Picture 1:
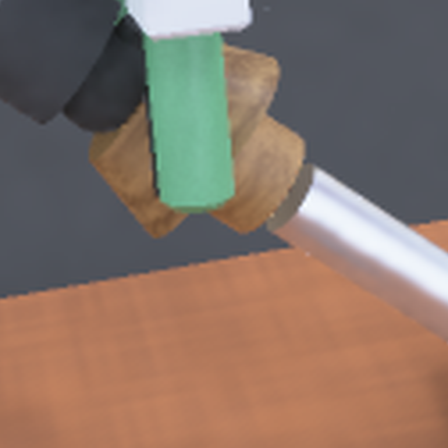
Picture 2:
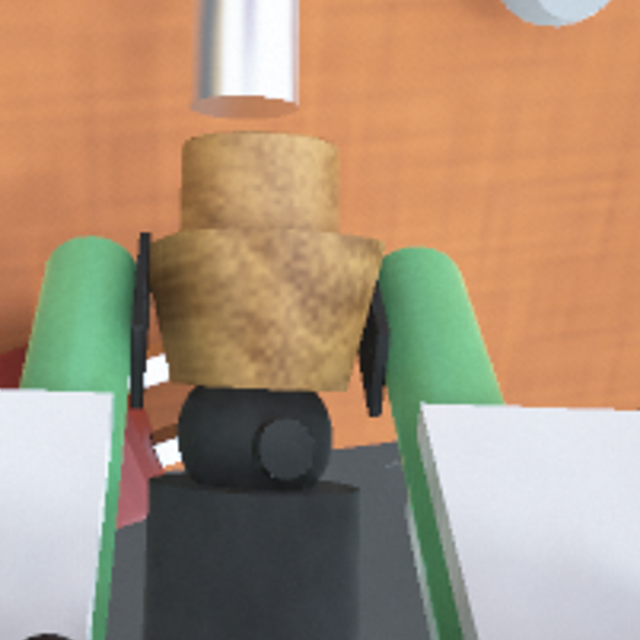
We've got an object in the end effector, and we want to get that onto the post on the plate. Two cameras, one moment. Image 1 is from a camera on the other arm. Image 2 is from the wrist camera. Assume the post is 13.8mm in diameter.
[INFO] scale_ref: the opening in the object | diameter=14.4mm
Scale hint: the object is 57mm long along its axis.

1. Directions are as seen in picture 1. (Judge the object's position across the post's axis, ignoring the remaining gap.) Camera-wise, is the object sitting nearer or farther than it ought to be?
nearer
